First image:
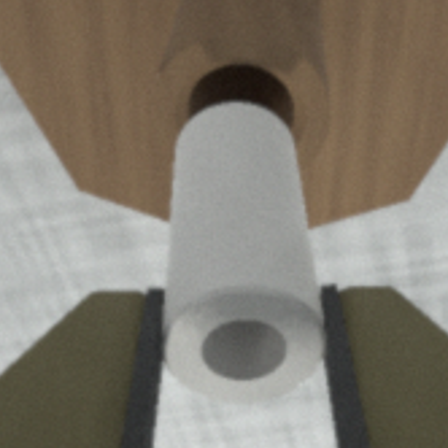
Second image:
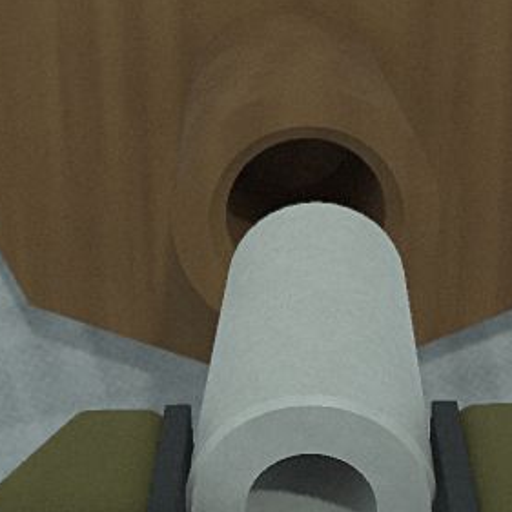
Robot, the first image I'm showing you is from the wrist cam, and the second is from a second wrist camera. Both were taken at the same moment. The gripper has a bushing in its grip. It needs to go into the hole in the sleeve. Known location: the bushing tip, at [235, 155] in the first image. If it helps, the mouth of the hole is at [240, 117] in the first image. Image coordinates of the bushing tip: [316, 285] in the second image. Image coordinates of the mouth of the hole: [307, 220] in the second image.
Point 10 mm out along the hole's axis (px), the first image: [235, 166]
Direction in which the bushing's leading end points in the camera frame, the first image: [-0.03, -0.53, 0.85]
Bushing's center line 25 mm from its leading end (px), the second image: [311, 494]
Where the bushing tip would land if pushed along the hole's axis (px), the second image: [307, 234]
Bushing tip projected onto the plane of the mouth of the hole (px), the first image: [239, 108]

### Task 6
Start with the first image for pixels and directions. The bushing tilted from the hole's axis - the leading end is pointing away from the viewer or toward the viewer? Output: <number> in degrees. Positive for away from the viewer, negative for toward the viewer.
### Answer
1

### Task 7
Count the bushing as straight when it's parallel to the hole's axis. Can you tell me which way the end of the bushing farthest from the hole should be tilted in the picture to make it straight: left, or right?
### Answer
Left

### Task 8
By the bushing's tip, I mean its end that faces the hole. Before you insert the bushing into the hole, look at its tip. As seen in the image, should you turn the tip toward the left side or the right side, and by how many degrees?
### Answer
The right side, 4 degrees

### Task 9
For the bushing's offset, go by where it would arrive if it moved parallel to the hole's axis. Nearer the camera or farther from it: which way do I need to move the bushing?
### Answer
Farther from it.

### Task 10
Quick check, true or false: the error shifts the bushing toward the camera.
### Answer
True
